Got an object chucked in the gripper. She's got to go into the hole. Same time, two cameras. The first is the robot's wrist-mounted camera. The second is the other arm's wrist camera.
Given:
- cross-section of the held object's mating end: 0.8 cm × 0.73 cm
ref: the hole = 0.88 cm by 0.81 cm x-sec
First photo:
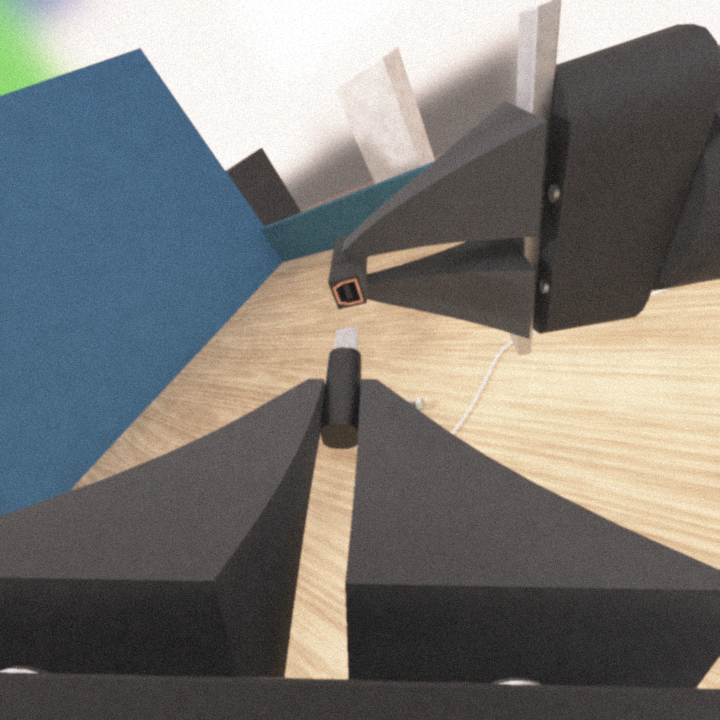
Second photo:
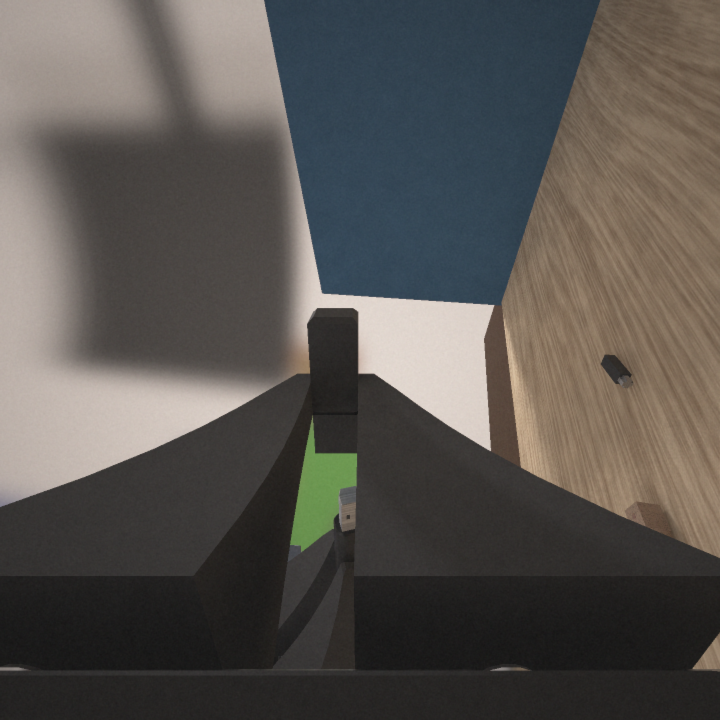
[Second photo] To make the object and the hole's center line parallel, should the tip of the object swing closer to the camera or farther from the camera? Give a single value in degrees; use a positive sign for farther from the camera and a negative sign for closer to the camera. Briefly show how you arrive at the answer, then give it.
Tip at [350, 494]
30 mm back along its center line: [351, 557]
If it were straight, that would be at [351, 557]
The difference has a component of 0.0 px closer to the camera
At about 2.52 px/mm, that's 0.0 / 2.52 = 0.0 mm
Its rear end leans asin(0.0 / 30) = 0° that way
Answer: 0
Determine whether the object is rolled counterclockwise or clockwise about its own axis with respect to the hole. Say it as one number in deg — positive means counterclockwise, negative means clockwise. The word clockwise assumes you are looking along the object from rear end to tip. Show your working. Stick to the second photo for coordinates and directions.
Across its tip, its midline runs from [338, 496] to [362, 492]
Matched to the hole, that would run from [338, 494] to [362, 494]
So it's rolled about 15° clockwise
Answer: -15
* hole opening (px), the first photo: [347, 293]
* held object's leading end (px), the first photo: [347, 336]
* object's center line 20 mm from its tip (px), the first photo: [344, 378]
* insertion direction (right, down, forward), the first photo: [0.02, -0.68, 0.73]
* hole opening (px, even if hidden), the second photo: [338, 441]
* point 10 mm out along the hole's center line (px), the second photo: [338, 467]
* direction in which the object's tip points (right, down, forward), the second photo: [0.00, -0.92, -0.39]
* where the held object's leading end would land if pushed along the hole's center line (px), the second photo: [349, 440]
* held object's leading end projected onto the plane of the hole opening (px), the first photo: [349, 301]
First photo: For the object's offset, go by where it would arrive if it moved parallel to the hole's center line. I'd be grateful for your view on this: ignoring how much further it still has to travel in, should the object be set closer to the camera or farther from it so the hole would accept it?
closer
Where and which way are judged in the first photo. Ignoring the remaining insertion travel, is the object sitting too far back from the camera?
Yes.
